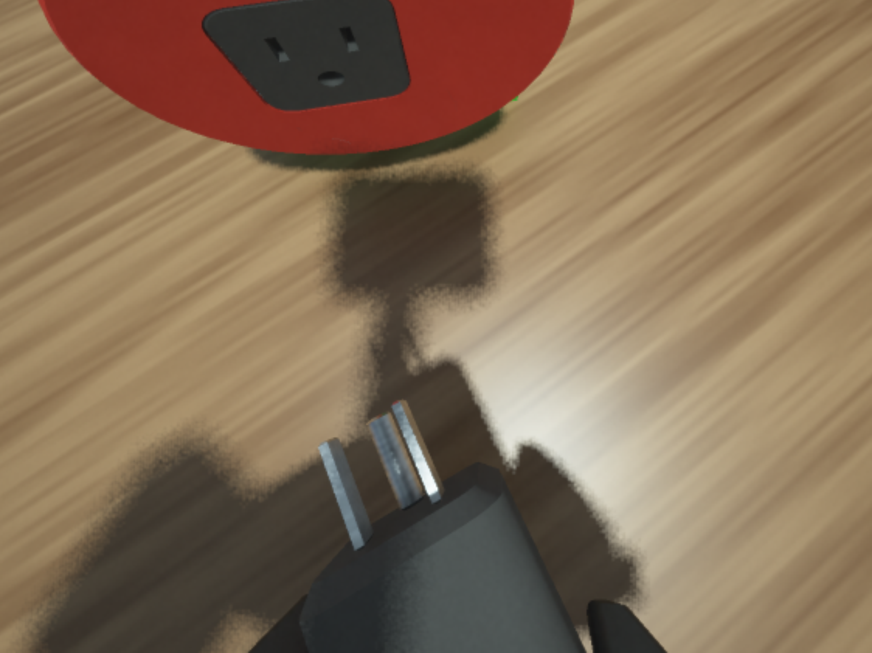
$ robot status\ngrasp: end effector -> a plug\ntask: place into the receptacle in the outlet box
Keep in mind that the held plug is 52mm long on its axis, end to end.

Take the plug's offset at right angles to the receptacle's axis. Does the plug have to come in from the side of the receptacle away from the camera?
Yes
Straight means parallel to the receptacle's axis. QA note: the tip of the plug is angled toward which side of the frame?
Left
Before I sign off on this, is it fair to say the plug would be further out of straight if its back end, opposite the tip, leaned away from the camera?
No
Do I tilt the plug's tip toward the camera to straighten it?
Yes.
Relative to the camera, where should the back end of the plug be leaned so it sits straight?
Away from the camera
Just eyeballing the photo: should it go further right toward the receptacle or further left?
It should go further left.
